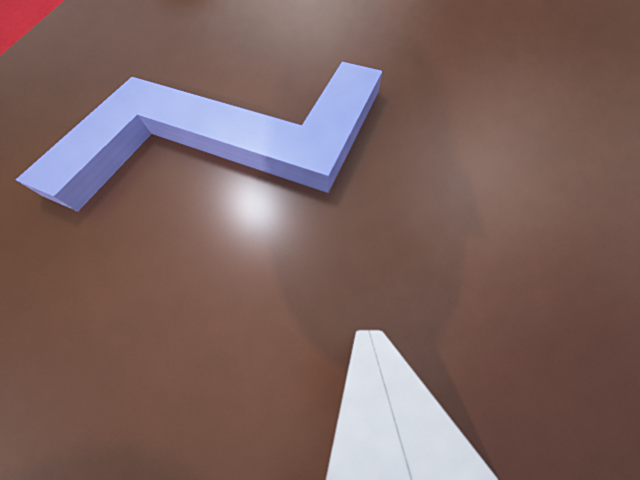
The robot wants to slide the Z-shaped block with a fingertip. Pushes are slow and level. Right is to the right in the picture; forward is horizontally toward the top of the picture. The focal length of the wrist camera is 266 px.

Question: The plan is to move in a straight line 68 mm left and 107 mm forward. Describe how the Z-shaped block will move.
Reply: It slides, and turns counterclockwise by about 10° (seen from above).
